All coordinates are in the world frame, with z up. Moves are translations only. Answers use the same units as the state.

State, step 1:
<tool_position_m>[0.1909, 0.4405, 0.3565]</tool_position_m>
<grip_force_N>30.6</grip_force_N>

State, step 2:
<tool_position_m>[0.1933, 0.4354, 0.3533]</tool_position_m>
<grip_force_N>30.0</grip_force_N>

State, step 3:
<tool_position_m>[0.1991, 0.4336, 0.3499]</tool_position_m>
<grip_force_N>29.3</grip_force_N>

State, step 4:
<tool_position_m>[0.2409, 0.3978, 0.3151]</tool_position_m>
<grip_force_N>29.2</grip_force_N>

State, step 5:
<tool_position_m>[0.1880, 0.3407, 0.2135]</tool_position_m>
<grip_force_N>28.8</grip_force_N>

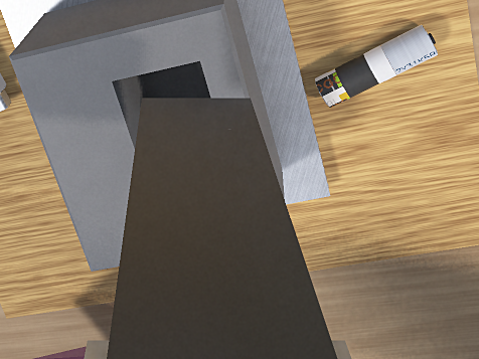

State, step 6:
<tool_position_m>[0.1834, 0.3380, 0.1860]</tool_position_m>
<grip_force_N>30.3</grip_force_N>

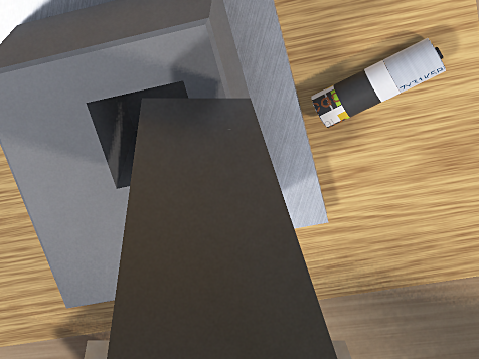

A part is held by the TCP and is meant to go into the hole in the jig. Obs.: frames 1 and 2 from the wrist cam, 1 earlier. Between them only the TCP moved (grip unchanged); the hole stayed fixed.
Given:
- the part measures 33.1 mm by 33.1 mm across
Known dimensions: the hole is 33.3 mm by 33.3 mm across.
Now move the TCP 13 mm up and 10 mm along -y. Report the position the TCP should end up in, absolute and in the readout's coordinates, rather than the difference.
[0.1834, 0.3280, 0.1990]
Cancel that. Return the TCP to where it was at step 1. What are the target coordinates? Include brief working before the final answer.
Now at [0.1834, 0.3380, 0.1860]
Move by [0.0075, 0.1025, 0.1705]
x: 0.1834 + 0.0075 = 0.1909
y: 0.3380 + 0.1025 = 0.4405
z: 0.1860 + 0.1705 = 0.3565
Answer: [0.1909, 0.4405, 0.3565]
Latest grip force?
30.3 N
